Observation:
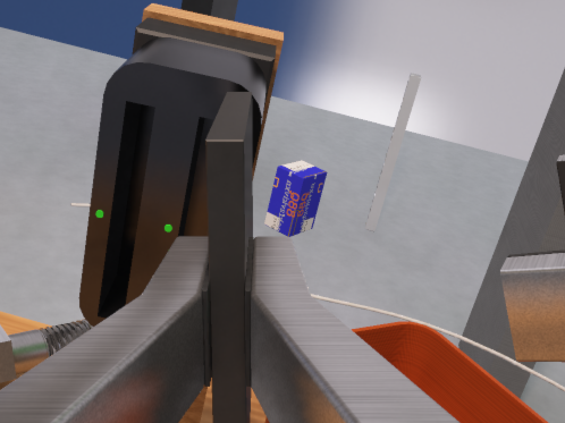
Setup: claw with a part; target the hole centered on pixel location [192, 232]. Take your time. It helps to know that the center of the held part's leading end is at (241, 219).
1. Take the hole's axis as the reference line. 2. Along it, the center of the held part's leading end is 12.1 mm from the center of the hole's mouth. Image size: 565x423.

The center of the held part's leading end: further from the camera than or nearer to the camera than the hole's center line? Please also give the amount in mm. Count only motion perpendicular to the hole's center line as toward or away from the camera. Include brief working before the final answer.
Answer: Leading end at (241, 219), hole at (192, 232)
Gap along the axis ≈ 12.1 mm
Pushed straight in, it lands at (244, 200)
Its miss has a component of 43.1 px nearer to the camera
Scale that way ≈ 3.56 px/mm
Offset = 43.1 / 3.56 = 12.1 mm
Final answer: Nearer, 12.1 mm
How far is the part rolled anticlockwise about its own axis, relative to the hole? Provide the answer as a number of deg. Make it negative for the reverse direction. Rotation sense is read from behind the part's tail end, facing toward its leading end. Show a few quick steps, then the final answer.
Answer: Across its leading end, its midline runs from (229, 219) to (252, 219)
Matched to the hole, that would run from (229, 216) to (252, 221)
So it's rolled about 12° anticlockwise
Final answer: +12
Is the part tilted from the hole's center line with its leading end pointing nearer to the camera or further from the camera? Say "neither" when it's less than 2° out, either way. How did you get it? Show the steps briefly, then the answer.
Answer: Leading end at (241, 219)
50 mm back along its center line: (231, 299)
If it were straight, that would be at (223, 331)
The difference has a component of 31.6 px nearer to the camera
At about 4.91 px/mm, that's 31.6 / 4.91 = 6.4 mm
Its tail end leans asin(6.4 / 50) = 7° that way, so its leading end points further from the camera
Final answer: Further
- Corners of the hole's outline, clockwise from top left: (199, 116), (228, 122), (186, 334), (161, 329)
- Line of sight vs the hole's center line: 26°
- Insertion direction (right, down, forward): [0.03, -0.42, 0.91]
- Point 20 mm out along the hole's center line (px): (182, 267)
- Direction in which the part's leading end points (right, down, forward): [0.00, -0.30, 0.95]
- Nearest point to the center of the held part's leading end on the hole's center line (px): (186, 253)
